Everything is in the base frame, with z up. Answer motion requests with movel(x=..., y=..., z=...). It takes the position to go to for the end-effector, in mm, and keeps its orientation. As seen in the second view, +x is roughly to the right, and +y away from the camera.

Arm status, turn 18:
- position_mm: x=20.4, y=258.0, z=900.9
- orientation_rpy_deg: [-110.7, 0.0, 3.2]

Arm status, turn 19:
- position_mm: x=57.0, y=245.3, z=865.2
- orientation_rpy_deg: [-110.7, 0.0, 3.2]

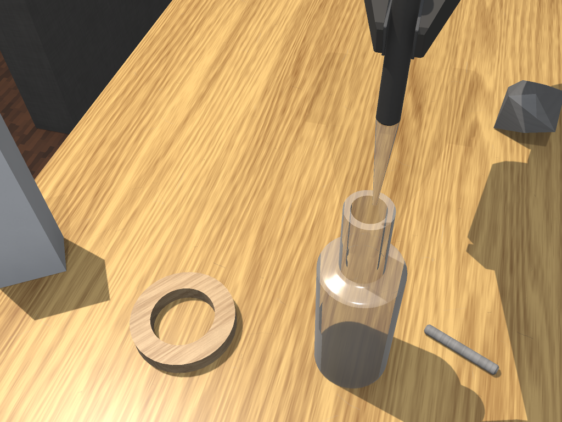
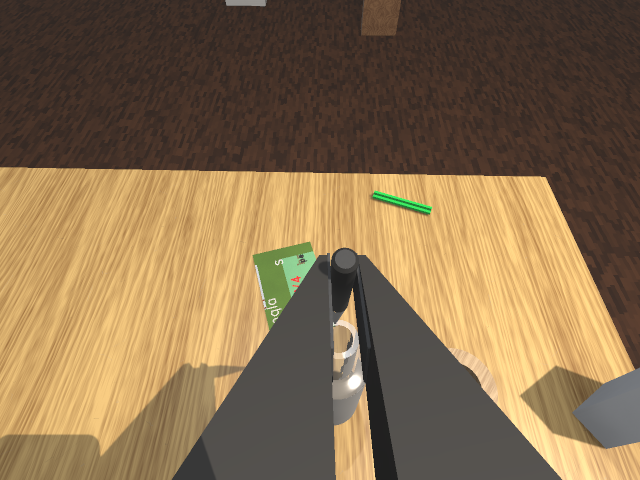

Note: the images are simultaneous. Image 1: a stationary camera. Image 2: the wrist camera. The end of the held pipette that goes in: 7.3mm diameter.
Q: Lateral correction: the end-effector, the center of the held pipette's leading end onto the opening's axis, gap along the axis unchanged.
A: movel(x=59.2, y=240.8, z=865.2)
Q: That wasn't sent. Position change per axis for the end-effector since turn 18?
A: x=36.6, y=-12.7, z=-35.7
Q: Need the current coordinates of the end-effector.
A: x=57.0, y=245.3, z=865.2
